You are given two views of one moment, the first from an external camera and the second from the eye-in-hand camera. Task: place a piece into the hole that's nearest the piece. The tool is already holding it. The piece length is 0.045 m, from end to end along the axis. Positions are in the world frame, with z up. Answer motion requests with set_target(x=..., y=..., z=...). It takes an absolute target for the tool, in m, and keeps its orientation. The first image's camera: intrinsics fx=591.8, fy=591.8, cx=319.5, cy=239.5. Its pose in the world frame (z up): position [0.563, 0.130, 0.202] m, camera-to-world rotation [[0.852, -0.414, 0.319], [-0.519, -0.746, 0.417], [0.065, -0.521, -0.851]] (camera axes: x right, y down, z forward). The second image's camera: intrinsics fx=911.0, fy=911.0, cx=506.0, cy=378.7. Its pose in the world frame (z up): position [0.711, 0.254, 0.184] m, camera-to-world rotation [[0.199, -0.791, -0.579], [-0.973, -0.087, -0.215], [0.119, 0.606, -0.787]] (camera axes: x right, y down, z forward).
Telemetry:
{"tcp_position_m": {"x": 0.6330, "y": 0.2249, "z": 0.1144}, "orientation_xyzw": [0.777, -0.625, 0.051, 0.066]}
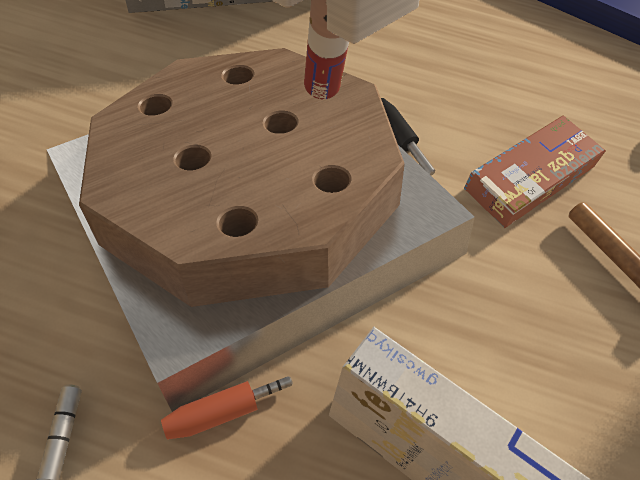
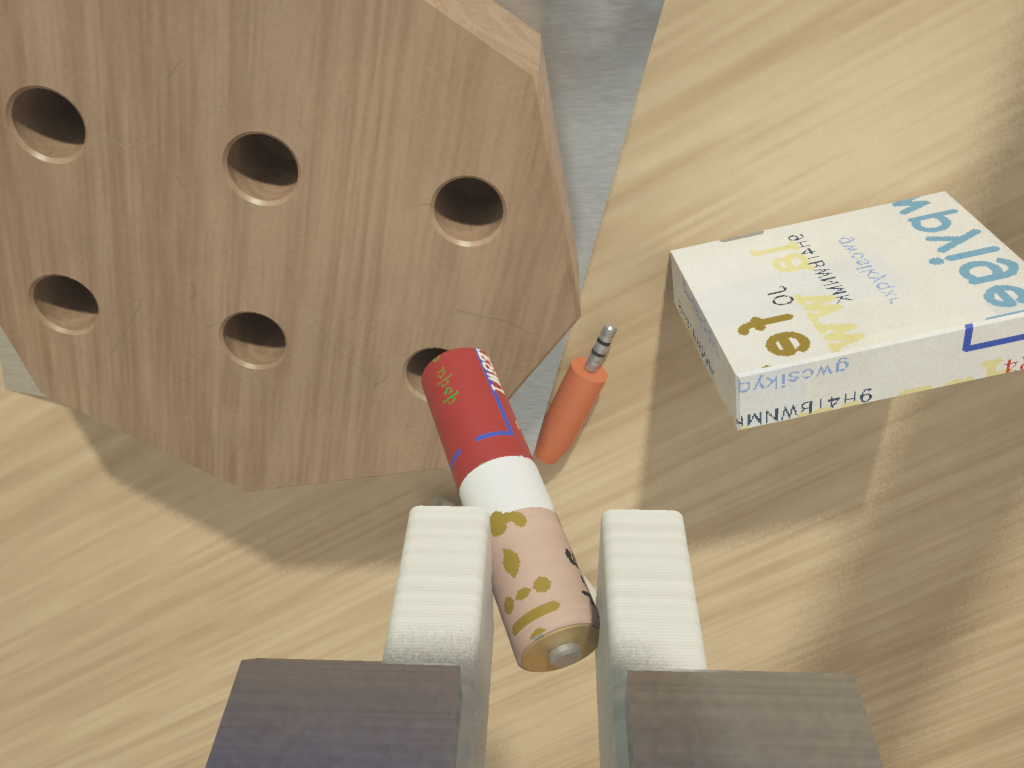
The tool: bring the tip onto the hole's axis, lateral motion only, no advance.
set_target(x=0.6374, y=0.2273, z=0.1140)
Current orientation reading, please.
[0.777, -0.625, 0.051, 0.066]
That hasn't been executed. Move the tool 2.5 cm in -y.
set_target(x=0.6330, y=0.1999, z=0.1144)
